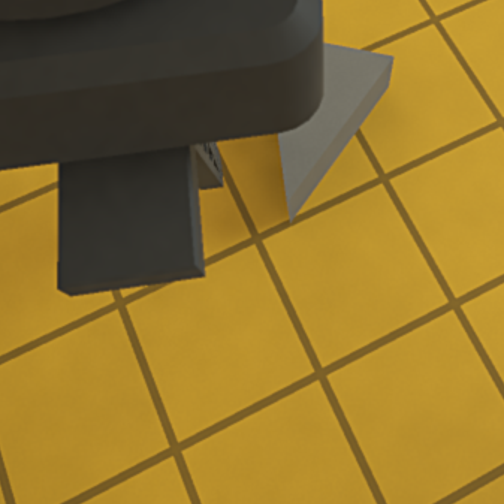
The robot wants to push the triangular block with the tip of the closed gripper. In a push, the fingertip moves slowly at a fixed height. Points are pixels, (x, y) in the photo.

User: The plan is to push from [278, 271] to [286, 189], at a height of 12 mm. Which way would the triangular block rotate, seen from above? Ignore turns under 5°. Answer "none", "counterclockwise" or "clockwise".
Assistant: none
